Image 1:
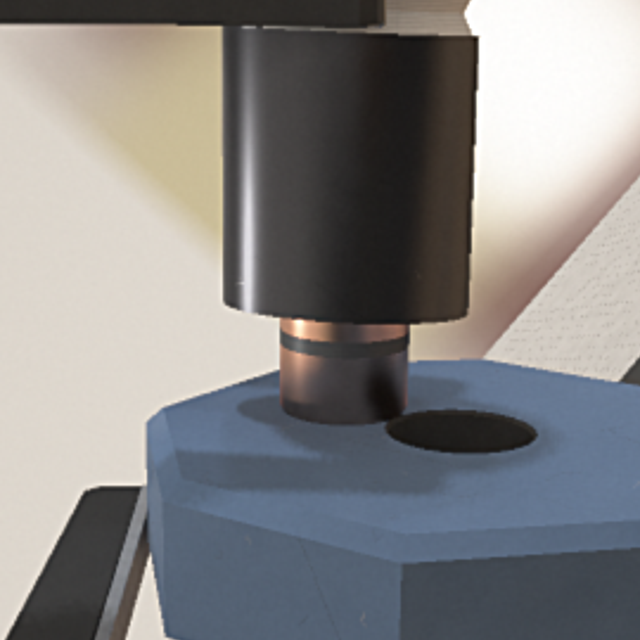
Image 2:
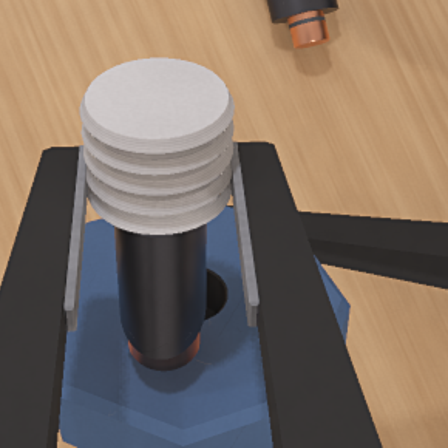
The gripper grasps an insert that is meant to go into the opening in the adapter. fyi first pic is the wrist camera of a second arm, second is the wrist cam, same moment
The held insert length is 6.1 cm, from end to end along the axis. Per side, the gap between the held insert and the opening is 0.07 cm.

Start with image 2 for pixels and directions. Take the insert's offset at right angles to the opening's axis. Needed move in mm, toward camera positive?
-13.8 mm
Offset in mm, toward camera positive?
13.8 mm
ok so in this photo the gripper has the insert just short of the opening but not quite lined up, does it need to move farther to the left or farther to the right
farther to the right
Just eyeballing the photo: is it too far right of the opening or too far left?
It's too far left.
